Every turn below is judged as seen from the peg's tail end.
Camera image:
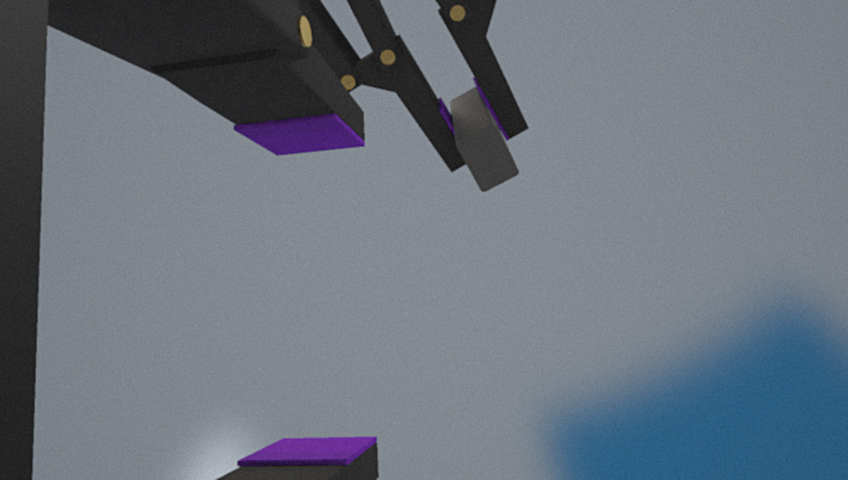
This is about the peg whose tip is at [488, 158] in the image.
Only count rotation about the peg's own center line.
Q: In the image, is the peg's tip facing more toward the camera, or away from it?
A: Toward
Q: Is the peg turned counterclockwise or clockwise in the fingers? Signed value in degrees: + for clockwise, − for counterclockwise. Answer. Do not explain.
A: -2
